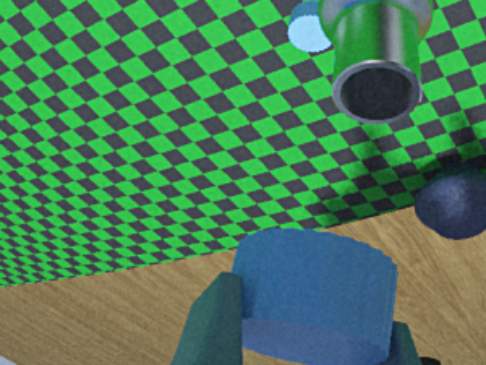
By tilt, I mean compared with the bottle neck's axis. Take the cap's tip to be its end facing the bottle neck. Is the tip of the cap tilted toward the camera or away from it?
toward
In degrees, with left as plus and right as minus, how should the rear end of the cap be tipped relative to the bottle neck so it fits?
-6°
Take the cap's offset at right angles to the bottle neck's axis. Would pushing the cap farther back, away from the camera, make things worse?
No
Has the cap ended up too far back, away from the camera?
No
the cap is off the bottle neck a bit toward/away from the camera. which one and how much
toward, 4 mm
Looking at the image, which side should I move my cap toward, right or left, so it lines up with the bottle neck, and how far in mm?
Right, 9 mm
